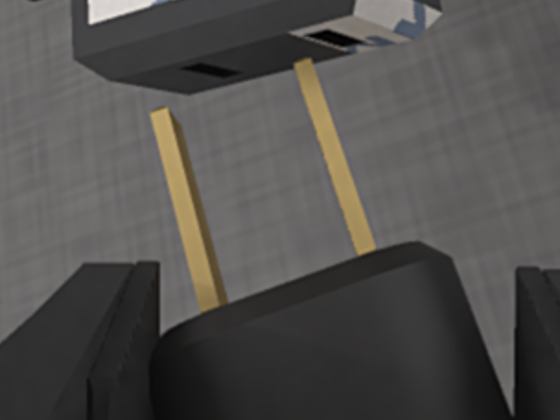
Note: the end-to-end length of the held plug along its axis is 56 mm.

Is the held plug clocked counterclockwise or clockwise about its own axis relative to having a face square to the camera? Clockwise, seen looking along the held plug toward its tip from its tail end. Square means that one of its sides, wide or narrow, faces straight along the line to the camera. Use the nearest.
Counterclockwise

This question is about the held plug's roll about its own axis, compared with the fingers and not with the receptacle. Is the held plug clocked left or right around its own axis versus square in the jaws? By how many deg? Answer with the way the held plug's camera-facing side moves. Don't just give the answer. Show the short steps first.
Across its tip, its midline runs from [156, 118] to [311, 65]
Square in the fingers, that would run from [155, 116] to [311, 67]
So it's rolled about 4° left
So: Left, 4°

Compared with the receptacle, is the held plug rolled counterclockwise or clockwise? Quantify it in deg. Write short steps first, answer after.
Across its tip, its midline runs from [156, 118] to [311, 65]
Matched to the receptacle, that would run from [172, 124] to [300, 56]
So it's rolled about 27° clockwise
So: Clockwise, 27°

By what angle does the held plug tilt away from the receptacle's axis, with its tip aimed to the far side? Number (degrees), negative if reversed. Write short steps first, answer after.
If it were straight, the held plug would be seen about 79° from end-on
It's seen about 73° from end-on
Its tail end leans 79 - 73 = 6° to the near side, so its tip points to the far side
So: 6

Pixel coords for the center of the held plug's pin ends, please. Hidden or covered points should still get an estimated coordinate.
[234, 91]

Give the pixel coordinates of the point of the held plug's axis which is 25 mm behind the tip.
[327, 401]

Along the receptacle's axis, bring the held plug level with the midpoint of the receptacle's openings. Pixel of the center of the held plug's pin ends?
[232, 62]
